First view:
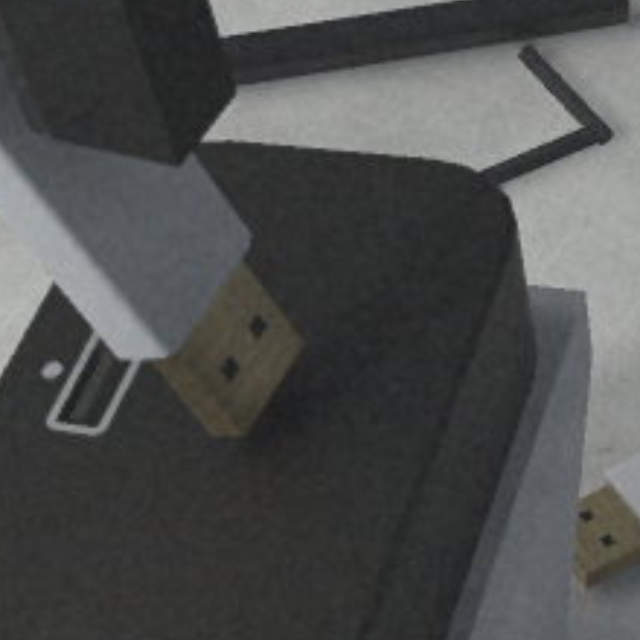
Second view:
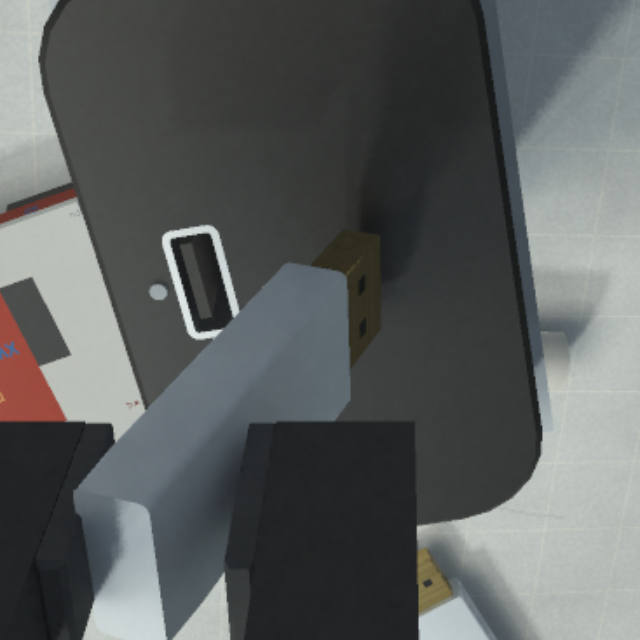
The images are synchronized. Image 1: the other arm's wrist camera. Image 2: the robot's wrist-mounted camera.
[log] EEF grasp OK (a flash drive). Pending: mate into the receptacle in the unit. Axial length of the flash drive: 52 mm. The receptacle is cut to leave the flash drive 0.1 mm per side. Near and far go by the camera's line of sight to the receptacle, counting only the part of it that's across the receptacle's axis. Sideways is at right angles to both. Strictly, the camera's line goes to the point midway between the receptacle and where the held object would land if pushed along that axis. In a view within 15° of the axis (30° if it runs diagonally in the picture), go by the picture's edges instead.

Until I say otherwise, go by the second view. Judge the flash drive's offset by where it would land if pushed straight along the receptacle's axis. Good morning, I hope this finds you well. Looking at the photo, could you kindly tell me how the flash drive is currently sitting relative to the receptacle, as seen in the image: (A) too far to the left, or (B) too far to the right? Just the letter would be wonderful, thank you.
B

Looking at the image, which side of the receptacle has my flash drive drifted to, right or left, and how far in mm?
Right, 17.6 mm

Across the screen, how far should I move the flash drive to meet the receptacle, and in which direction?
17.6 mm to the left

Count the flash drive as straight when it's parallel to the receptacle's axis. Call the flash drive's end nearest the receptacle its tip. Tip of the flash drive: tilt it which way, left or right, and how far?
21° to the left

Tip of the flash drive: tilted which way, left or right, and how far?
21° to the right

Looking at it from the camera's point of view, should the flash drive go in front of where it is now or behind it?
behind

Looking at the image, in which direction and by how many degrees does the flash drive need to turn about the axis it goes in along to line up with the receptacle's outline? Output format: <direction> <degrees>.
counterclockwise 10

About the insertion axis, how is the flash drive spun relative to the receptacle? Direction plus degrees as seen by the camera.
CW 10°

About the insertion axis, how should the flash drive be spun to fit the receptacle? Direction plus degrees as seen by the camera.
CCW 10°

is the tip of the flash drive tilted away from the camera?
no
